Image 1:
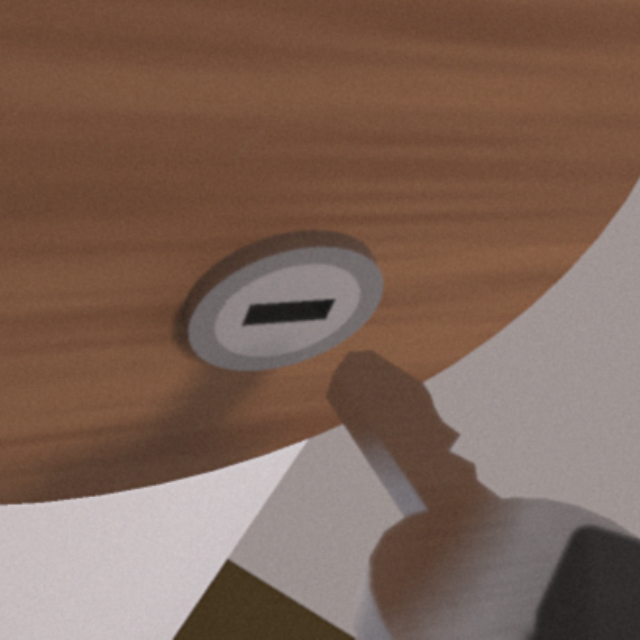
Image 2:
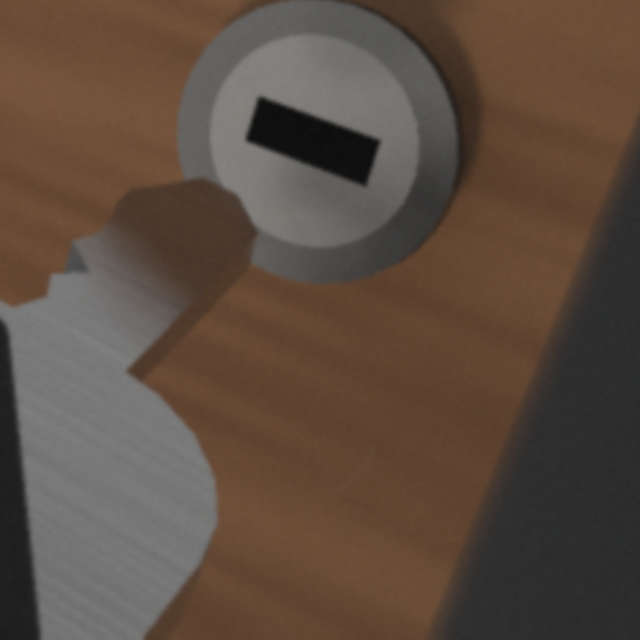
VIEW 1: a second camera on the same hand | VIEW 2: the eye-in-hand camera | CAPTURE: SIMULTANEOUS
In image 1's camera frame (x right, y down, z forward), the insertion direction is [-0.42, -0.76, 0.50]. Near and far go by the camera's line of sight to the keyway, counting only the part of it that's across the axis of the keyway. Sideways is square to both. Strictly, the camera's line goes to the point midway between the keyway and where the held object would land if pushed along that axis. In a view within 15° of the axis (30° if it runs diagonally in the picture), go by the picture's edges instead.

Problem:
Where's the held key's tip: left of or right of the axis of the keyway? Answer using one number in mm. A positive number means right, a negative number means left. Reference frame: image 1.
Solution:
4
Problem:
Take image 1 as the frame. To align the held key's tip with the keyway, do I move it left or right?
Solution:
Left
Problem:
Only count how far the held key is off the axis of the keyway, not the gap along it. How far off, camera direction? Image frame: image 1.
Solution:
3 mm too close to the camera.
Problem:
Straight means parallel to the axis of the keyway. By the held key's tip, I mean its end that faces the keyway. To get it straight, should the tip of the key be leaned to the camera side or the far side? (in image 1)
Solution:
Lean it 16° to the camera side.
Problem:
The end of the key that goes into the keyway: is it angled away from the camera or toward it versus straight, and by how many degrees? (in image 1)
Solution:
Away from the camera, 16°
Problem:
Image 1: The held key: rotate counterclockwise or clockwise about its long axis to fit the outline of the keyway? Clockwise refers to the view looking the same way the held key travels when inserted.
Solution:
Counterclockwise
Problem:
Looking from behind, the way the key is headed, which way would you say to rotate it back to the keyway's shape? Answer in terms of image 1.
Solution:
Counterclockwise.
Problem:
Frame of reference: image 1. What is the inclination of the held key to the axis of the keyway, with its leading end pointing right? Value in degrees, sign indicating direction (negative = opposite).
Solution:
-9
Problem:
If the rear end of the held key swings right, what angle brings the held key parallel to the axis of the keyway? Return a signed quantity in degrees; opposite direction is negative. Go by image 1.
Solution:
-9
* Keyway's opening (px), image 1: (289, 311)
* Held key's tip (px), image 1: (356, 363)
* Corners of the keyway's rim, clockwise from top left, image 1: (250, 303), (335, 298), (325, 319), (240, 325)
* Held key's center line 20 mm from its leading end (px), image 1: (460, 510)
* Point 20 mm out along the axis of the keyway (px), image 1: (357, 491)
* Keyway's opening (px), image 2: (311, 140)
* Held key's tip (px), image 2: (214, 203)
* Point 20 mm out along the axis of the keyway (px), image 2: (209, 169)
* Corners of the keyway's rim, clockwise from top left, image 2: (258, 95), (381, 139), (366, 187), (244, 141)
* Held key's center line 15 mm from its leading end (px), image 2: (103, 308)
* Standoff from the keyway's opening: 9 mm
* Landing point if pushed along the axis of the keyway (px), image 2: (261, 187)
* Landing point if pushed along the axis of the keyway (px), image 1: (324, 282)
